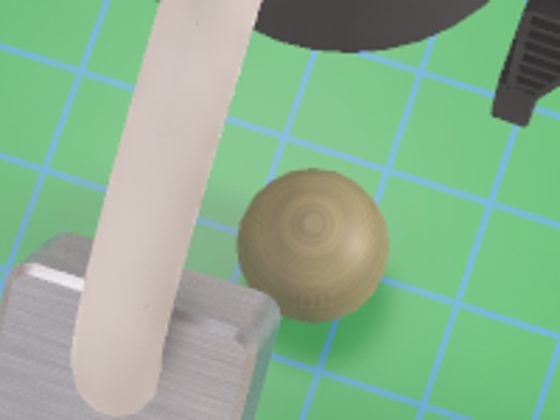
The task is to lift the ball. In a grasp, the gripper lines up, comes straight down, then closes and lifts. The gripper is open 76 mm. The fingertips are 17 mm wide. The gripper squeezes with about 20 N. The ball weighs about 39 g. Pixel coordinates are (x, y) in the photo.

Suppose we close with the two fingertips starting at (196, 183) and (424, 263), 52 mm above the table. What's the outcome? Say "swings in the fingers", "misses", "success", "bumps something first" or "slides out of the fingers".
misses
